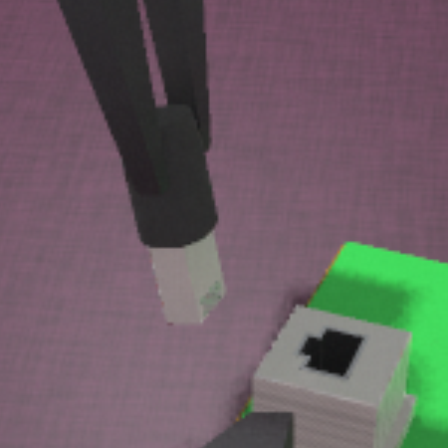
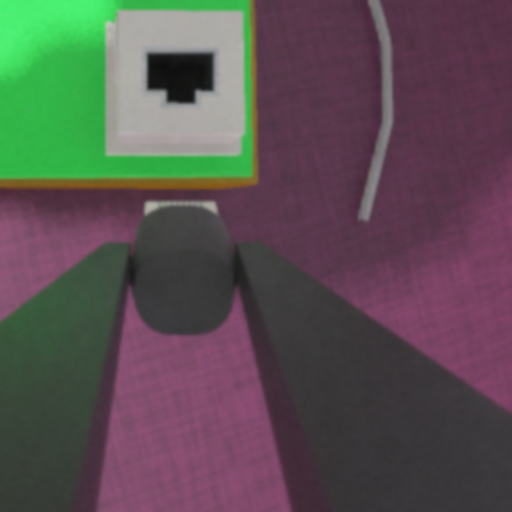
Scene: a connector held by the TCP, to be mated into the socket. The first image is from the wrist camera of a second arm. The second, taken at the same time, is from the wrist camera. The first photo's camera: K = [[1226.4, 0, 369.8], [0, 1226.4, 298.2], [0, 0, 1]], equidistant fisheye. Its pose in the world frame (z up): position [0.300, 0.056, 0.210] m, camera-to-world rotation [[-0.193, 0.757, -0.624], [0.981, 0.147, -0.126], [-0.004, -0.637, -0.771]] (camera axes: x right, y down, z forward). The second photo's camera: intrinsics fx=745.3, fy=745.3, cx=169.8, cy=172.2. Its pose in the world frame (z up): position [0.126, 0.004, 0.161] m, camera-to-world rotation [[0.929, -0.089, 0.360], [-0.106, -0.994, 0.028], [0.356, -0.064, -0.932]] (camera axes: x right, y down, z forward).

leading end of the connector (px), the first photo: (197, 309)
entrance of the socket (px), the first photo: (335, 352)
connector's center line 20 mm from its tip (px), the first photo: (174, 205)
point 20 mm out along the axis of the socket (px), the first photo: (342, 255)
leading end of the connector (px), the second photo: (180, 220)
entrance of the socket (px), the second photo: (180, 71)
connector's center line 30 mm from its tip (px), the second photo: (183, 277)
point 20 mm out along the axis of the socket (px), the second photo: (192, 44)
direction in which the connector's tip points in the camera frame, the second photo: [0.00, -0.19, 0.98]
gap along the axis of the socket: 1.6 mm
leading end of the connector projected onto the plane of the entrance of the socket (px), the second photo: (179, 220)
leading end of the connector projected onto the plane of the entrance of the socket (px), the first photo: (197, 316)

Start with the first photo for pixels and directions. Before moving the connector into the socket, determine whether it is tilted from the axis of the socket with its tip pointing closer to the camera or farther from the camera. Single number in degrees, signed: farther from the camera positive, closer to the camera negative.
-9

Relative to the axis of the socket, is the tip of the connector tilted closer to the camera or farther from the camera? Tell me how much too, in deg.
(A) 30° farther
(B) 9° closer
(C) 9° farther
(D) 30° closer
B

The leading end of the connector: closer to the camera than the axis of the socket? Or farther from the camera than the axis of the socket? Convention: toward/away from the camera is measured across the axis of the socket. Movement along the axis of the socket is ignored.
farther

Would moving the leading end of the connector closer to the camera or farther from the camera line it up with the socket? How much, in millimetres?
closer, 9.0 mm

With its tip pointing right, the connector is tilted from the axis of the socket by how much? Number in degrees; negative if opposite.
+12
